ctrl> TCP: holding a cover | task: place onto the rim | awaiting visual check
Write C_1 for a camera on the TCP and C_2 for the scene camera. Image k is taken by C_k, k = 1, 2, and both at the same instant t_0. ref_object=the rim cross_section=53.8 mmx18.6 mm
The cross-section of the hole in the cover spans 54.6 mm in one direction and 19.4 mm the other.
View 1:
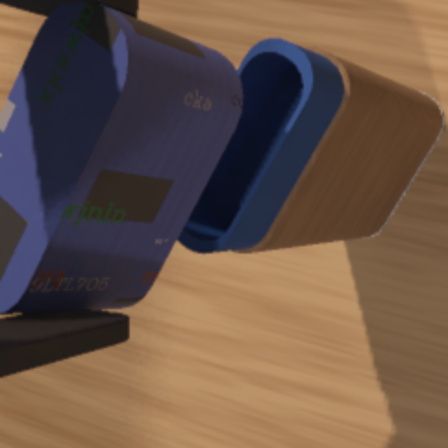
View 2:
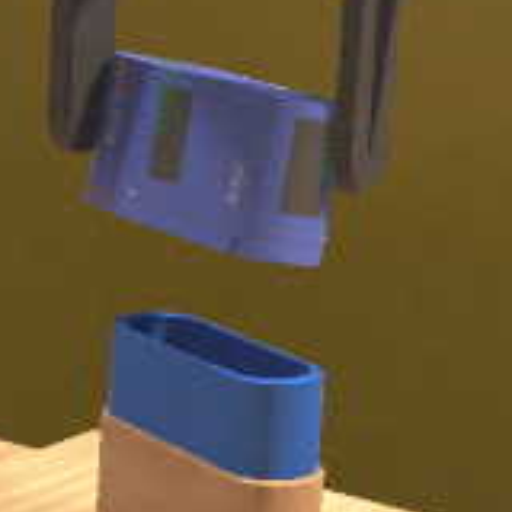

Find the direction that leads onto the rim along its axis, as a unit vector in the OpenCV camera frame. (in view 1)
[0.31, -0.05, 0.95]
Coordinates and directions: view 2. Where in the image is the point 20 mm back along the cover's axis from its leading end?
[218, 130]
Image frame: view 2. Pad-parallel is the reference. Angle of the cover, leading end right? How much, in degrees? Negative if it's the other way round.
-5
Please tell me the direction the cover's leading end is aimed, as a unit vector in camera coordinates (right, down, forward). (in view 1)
[0.44, 0.05, 0.90]
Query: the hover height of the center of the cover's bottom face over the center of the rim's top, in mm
19.8
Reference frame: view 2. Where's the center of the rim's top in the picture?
[215, 346]
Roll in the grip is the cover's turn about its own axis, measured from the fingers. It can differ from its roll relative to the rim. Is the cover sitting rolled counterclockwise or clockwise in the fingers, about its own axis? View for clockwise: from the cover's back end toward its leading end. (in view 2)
clockwise
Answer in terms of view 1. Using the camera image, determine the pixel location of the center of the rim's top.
[236, 148]
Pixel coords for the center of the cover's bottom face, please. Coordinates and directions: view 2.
[198, 231]
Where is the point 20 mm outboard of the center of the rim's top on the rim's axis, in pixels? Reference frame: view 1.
[185, 142]
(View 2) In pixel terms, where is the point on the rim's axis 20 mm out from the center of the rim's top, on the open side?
[221, 243]
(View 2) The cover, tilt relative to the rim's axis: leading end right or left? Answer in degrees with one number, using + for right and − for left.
-8
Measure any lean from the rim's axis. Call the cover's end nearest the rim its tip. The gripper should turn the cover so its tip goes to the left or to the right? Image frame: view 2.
So the tip goes to the right.
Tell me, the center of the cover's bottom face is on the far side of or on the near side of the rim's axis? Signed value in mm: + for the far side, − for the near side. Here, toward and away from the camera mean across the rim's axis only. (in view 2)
+9.3
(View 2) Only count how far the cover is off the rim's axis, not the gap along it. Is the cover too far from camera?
Yes
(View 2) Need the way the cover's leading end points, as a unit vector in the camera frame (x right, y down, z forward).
[-0.19, 0.98, 0.04]
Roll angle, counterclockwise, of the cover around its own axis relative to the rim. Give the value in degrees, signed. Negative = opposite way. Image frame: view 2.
+1
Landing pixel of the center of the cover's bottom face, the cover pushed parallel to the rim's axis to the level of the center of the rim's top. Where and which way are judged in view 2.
[192, 332]
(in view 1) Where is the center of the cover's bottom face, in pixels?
[157, 179]
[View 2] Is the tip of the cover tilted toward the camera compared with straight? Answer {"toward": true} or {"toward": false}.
{"toward": true}
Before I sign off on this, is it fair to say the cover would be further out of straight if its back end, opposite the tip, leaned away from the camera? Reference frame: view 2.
Yes
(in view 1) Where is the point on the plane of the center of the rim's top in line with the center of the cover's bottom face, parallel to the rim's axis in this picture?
[209, 181]
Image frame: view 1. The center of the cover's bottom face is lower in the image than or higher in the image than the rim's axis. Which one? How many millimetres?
8.0 mm lower
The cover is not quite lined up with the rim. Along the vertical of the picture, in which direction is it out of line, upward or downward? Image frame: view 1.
Downward
